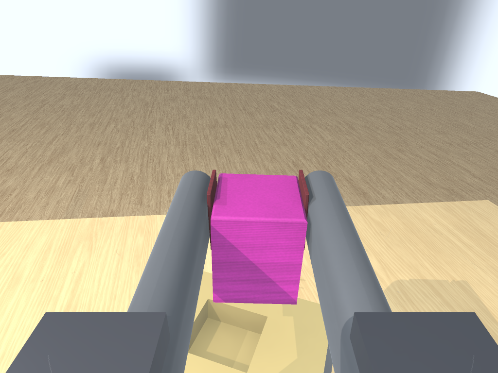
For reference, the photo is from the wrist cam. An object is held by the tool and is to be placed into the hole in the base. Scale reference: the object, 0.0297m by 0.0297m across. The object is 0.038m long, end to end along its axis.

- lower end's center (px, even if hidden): (254, 275)
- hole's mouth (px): (225, 331)
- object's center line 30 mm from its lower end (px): (257, 212)
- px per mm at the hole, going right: 2.3
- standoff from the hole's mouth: 33.1 mm
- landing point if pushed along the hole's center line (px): (249, 333)
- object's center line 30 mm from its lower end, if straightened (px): (261, 210)
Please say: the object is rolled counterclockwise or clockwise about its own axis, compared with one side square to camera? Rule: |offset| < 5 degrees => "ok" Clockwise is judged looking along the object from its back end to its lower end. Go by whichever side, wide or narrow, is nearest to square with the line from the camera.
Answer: ok
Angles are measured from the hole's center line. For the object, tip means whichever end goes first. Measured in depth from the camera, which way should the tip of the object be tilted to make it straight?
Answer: Toward the camera
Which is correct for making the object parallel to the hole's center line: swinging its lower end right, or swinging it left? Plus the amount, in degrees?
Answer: left, 2 degrees
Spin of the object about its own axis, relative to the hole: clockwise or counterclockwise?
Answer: counterclockwise
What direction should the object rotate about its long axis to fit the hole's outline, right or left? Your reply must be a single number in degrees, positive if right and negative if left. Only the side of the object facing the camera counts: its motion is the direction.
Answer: -18
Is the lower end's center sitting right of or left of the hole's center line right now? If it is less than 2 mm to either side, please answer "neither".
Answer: right
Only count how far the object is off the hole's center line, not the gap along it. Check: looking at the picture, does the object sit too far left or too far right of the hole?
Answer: Too far right
